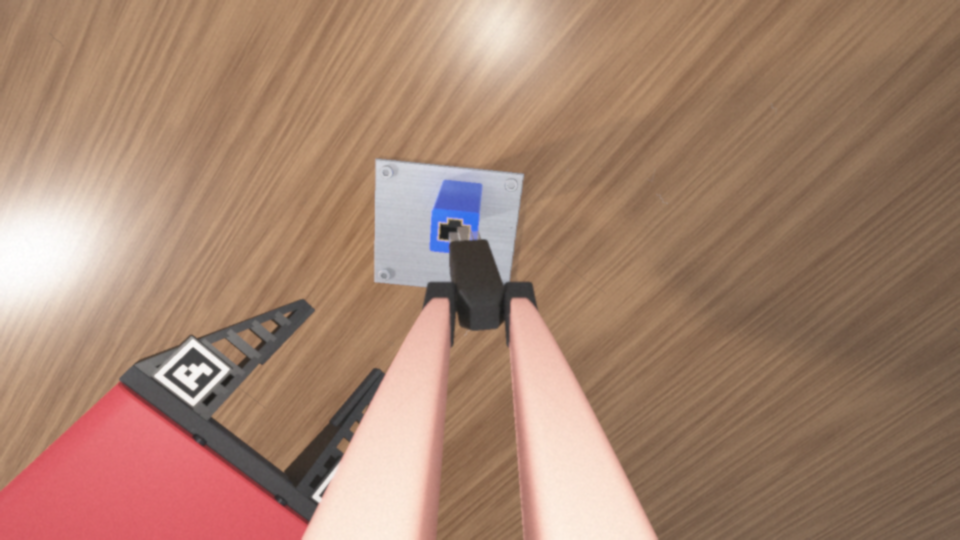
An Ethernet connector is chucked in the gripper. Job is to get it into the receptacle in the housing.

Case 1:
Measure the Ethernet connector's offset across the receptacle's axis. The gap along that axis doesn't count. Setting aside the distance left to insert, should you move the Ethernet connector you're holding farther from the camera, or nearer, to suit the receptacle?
Farther
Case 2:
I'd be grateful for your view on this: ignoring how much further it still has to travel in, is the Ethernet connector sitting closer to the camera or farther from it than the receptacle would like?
closer
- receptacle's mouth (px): (454, 232)
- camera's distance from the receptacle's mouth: 21.1 cm
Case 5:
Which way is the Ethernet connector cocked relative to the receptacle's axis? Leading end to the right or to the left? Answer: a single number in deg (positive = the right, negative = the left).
-11
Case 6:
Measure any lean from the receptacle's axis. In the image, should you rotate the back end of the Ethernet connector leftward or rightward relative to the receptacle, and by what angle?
Leftward, 11°
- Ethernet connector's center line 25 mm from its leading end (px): (472, 270)
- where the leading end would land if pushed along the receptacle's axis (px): (465, 232)
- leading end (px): (463, 239)
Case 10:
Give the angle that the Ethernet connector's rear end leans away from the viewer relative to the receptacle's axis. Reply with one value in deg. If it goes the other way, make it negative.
2
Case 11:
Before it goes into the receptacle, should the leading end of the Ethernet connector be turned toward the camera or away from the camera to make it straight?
away
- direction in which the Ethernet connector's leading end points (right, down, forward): [-0.14, -0.49, 0.86]
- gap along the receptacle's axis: 7.9 mm
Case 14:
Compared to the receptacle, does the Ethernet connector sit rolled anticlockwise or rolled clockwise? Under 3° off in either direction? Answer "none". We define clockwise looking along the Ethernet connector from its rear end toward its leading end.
anticlockwise
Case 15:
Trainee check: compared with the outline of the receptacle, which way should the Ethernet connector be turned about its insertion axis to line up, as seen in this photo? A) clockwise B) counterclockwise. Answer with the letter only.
A
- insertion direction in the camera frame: [0.03, -0.42, 0.91]
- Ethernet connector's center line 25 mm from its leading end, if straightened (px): (459, 266)
